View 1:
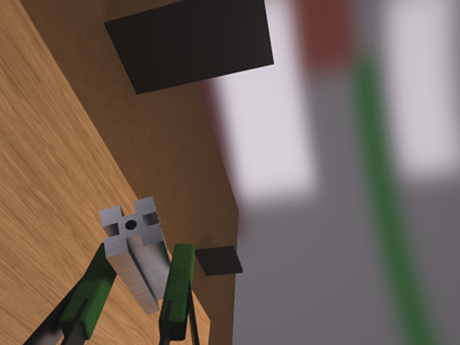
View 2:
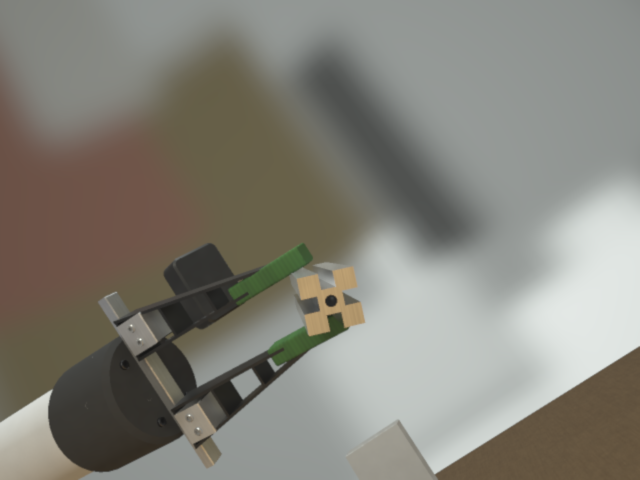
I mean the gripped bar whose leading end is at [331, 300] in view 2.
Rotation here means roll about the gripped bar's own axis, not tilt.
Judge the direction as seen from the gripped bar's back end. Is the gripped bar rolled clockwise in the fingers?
No
